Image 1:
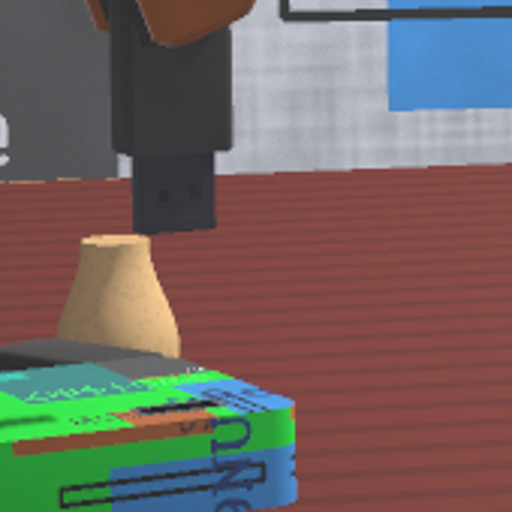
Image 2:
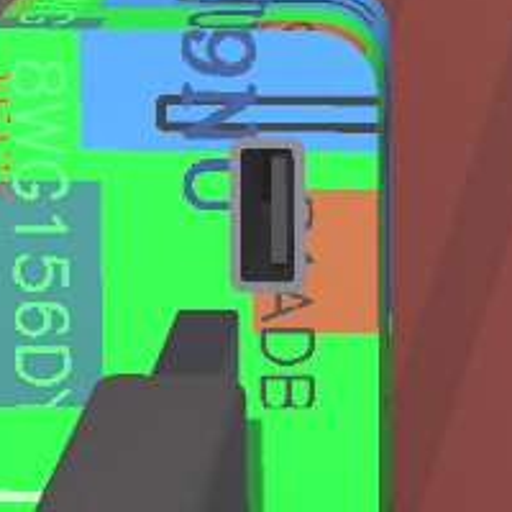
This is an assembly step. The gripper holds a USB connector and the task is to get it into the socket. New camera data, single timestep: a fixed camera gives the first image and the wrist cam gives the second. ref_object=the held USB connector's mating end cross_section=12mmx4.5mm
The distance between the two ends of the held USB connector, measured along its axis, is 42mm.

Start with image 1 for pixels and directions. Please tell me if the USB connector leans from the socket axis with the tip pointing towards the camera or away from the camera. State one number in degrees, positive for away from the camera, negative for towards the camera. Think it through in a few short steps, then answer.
If it were straight, the USB connector would be seen about 82° from end-on
It's seen about 82° from end-on
Its tail end leans 82 - 82 = 0°
Answer: 0
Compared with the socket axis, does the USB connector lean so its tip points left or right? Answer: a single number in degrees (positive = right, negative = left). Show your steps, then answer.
Tip at (174, 230)
20 mm back along its center line: (171, 99)
If it were straight, that would be at (171, 99)
The difference has a component of 0.0 px left
At about 6.69 px/mm, that's 0.0 / 6.69 = 0.0 mm
Its tail end leans asin(0.0 / 20) = 0° that way
Answer: 0
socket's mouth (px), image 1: (178, 407)
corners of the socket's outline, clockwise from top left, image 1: (134, 409), (209, 400), (222, 405), (147, 414)
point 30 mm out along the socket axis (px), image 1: (174, 211)
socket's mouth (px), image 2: (267, 215)
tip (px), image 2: (208, 388)
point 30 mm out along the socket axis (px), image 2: (201, 411)
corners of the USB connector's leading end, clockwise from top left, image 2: (177, 307), (239, 308), (240, 469), (178, 468)
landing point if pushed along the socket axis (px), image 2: (267, 215)
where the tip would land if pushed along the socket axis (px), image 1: (178, 407)
